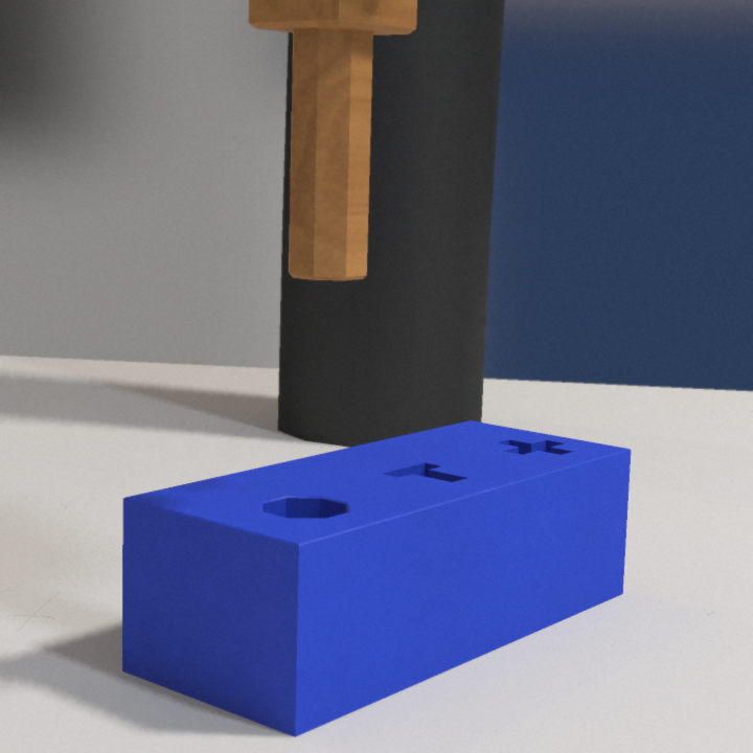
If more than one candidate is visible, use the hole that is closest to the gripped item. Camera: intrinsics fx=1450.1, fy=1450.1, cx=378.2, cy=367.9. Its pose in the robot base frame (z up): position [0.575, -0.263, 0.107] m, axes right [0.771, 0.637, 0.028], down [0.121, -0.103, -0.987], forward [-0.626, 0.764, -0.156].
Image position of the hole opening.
(305, 506)
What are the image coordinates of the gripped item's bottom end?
(327, 277)
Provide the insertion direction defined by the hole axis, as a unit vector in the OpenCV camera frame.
[-0.03, 0.99, 0.16]
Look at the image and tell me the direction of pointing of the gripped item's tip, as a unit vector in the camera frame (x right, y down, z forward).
[-0.03, 0.99, 0.16]
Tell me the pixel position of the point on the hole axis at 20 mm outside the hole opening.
(307, 407)
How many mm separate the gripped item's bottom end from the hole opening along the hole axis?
46 mm
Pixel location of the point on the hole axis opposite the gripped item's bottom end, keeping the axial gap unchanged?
(310, 275)
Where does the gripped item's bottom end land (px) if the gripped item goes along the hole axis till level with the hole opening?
(321, 510)
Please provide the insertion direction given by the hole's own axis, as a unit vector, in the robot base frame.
[0.00, 0.00, -1.00]
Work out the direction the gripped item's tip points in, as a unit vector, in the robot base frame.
[0.00, 0.00, -1.00]
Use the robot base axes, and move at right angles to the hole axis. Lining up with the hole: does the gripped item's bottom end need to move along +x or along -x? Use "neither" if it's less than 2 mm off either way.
-x
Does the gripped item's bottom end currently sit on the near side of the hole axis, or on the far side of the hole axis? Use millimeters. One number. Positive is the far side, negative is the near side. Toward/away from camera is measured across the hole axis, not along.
-3
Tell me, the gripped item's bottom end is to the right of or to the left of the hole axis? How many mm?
3 mm right
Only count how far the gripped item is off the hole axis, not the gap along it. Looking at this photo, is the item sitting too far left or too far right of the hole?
It's sitting too far right.
